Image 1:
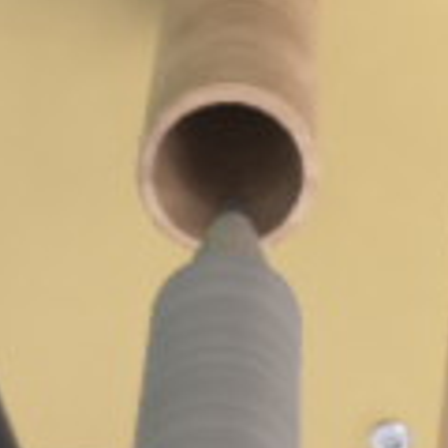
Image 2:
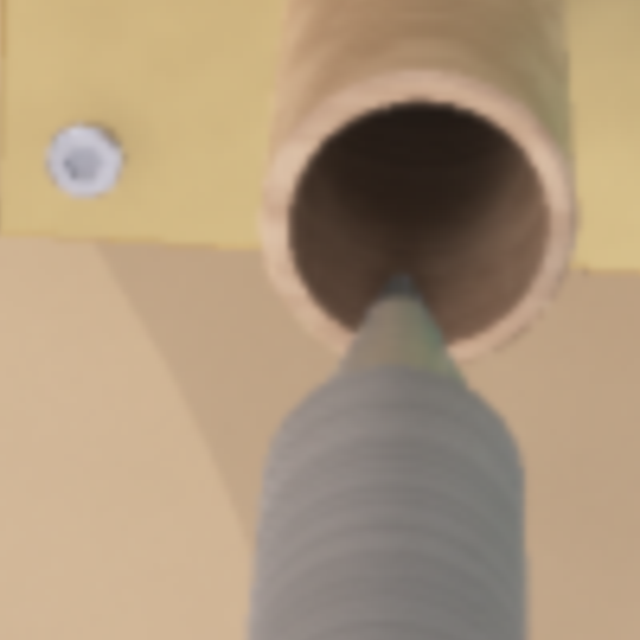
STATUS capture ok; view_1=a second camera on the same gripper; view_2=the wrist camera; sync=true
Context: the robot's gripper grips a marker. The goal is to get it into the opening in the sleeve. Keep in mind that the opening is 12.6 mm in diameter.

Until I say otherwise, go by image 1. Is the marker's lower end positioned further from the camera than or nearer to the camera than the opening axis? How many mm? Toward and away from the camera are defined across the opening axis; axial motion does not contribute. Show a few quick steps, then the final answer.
Image 1: leading end at x=234, y=204, opening at x=227, y=174
Image 2: leading end at x=401, y=284, opening at x=418, y=226
Let g be the gap along the axis, d the offset away from image 1's camera, and s the offset to the right in image 1
s ≈ 0.7 mm
In image 1 it looks 2.3 mm out along the axis: 0.35 g + 0.94 d = 2.3
In image 2 it looks 2.7 mm out along the axis: 0.35 g - 0.94 d - 0.06 s = 2.7
Solving: g = 7.2 mm, d = -0.2 mm
Answer: Nearer, 0.2 mm

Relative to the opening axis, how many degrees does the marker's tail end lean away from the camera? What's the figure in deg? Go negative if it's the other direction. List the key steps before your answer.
Leading end at x=234, y=204
30 mm back along its center line: x=222, y=362
If it were straight, that would be at x=222, y=362
The difference has a component of 0.4 px nearer to the camera
At about 13.11 px/mm, that's 0.4 / 13.11 = 0.0 mm
Its tail end leans asin(0.0 / 30) = 0° that way
Answer: 0

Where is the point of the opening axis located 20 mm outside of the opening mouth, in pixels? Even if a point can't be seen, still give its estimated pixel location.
x=219, y=269

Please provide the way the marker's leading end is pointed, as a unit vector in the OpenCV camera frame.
[0.09, -0.49, 0.87]

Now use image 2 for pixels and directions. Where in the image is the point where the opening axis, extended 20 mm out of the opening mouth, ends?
x=414, y=385

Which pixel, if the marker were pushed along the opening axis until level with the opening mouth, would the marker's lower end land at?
x=402, y=230

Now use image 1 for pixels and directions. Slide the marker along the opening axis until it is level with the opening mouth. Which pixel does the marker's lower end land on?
x=236, y=172

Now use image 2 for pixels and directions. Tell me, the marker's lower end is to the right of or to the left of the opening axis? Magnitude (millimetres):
Left, 0.7 mm
